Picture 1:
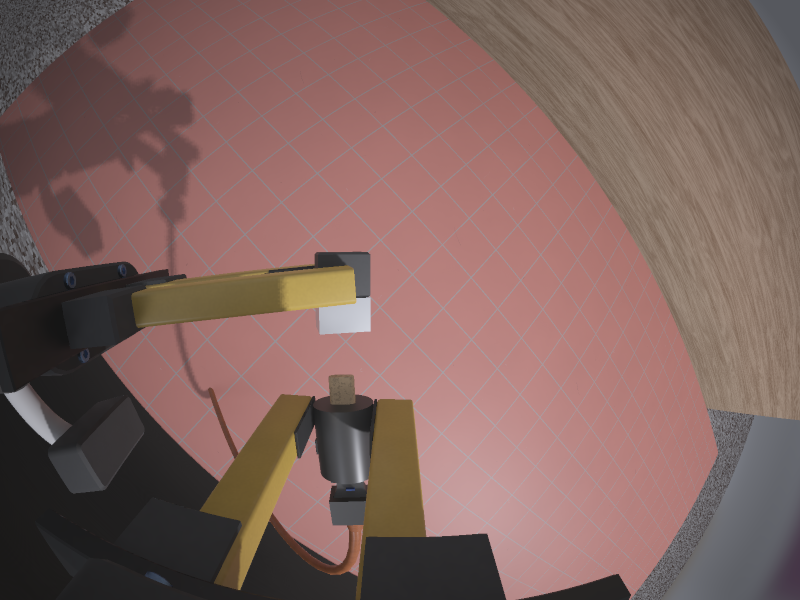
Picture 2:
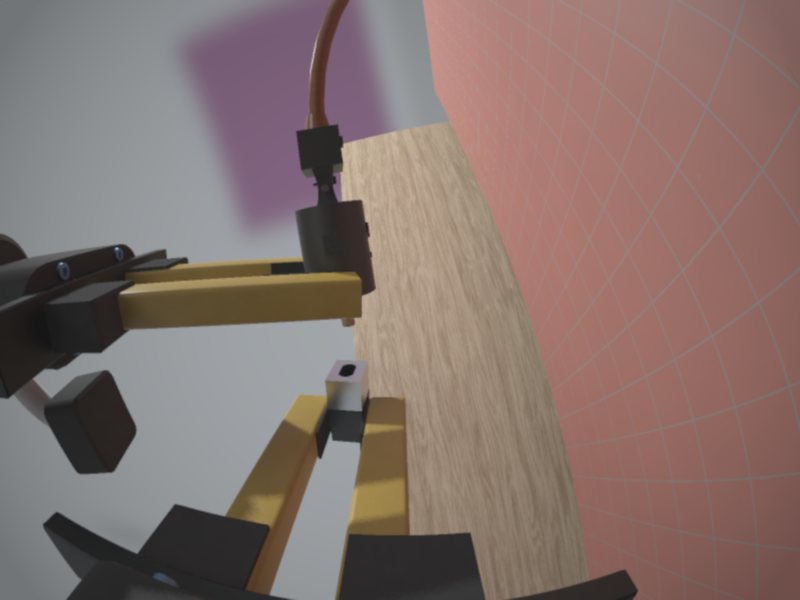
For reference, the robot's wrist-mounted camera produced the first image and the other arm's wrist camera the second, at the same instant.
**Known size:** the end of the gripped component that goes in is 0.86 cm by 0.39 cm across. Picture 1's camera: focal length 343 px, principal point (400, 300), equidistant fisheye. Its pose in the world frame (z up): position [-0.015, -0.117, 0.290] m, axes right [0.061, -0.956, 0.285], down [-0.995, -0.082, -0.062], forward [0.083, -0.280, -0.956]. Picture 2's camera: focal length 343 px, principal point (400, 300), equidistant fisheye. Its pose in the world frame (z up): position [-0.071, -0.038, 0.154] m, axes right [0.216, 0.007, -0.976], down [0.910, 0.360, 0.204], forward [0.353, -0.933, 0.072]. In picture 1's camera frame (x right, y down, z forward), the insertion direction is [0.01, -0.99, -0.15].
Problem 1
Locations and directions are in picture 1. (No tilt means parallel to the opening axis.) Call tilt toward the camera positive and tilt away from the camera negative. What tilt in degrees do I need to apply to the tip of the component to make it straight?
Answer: +8°
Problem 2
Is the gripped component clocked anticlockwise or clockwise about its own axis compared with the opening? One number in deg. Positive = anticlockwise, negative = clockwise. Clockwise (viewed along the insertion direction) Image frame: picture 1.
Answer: 14
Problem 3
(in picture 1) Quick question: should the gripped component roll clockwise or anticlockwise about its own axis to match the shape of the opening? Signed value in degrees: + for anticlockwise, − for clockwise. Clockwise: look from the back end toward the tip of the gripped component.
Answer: -14
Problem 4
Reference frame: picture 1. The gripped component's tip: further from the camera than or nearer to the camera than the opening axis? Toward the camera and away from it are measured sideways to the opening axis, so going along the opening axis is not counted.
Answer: further
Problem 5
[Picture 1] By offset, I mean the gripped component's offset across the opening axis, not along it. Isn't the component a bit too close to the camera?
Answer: No
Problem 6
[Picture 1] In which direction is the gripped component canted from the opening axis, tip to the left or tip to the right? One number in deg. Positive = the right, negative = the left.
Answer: -1
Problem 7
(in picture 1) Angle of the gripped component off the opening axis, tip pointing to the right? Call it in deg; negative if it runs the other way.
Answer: -1
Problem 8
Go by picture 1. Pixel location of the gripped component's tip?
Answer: (341, 375)
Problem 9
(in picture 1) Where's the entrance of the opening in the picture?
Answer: (342, 328)
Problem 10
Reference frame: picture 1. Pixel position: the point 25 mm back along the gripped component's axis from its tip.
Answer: (346, 444)
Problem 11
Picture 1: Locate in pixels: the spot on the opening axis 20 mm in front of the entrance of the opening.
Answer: (344, 387)
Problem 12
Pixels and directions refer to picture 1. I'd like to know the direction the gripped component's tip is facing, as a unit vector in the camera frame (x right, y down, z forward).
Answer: [-0.04, -1.00, -0.02]
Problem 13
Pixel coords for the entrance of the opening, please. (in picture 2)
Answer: (347, 370)
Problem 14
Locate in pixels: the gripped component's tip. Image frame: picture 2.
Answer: (348, 323)
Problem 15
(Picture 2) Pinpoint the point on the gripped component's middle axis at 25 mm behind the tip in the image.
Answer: (334, 241)
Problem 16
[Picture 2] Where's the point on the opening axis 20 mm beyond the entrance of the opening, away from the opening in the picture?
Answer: (343, 310)
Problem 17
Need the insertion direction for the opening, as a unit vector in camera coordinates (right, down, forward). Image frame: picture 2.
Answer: [0.01, 0.97, 0.25]
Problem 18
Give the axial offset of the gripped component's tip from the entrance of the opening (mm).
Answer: 16.4 mm
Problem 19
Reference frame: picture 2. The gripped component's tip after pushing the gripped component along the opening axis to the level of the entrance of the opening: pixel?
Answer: (351, 371)
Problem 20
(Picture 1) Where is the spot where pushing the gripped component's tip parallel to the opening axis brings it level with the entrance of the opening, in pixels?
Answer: (339, 327)
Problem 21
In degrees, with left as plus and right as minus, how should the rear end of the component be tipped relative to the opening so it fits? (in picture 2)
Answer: -8°
